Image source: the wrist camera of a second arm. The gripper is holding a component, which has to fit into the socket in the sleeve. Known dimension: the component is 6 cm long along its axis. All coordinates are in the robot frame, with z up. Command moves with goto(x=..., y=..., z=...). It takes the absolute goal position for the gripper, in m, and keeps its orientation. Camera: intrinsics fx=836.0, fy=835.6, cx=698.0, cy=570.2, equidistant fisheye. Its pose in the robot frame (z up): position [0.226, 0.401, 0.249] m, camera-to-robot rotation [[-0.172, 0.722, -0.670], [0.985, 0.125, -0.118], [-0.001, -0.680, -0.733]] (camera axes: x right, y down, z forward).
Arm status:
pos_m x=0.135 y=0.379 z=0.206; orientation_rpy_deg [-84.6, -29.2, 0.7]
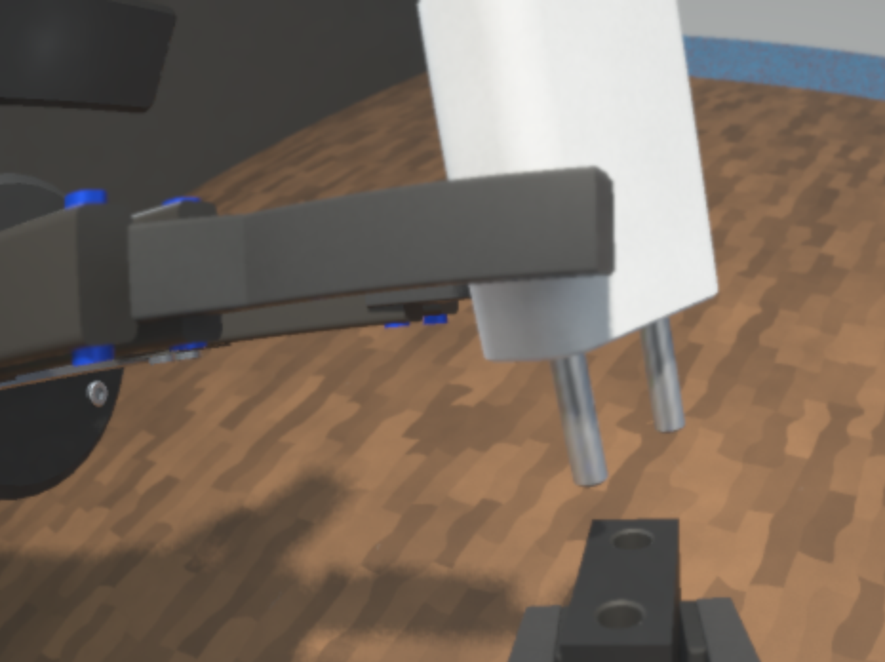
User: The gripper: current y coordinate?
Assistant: 0.379 m
